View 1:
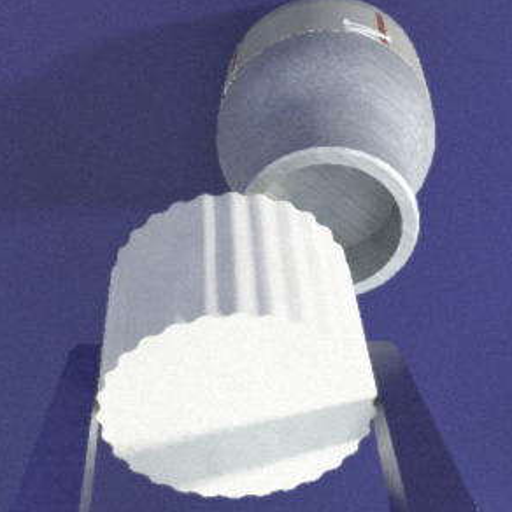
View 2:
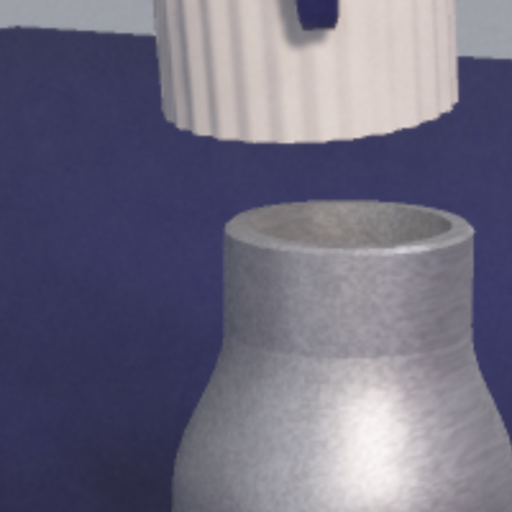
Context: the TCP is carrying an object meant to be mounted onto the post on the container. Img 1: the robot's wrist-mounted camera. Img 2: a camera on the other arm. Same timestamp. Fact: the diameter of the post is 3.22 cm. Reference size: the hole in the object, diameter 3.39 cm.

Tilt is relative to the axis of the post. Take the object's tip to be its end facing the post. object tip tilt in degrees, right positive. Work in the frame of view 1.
-7

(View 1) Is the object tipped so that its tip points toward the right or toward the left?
Its tip points toward the left.

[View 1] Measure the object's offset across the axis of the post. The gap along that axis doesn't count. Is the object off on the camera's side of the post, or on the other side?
the other side

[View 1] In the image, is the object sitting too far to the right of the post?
No

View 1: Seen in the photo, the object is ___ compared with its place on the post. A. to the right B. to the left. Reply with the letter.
B

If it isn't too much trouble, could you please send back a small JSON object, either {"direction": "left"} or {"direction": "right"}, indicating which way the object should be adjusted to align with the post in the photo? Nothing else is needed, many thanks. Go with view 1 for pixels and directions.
{"direction": "right"}

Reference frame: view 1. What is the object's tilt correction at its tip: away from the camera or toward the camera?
The tip needs 5° away from the camera.

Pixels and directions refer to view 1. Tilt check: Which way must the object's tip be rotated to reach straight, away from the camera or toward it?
The tip must be rotated 5° away from the camera.

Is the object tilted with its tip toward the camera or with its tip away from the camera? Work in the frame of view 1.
It's tilted 5° with its tip toward the camera.
